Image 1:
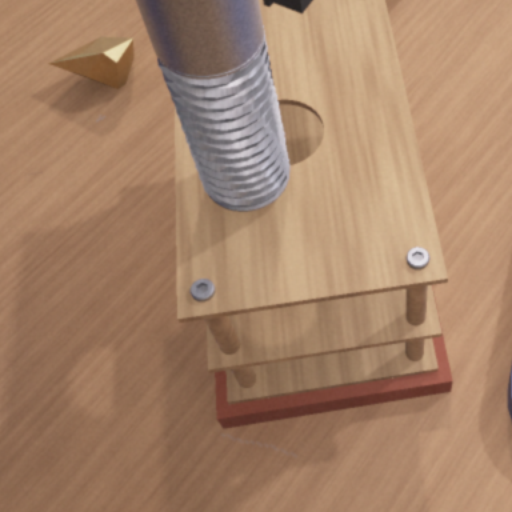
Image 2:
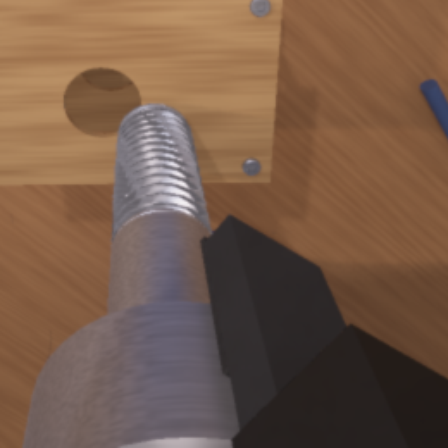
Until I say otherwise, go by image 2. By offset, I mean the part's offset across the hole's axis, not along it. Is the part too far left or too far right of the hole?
right

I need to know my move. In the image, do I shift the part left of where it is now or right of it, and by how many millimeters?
Left of it, 14.3 mm

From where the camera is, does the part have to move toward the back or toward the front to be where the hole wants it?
front

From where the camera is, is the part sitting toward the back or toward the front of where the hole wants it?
back
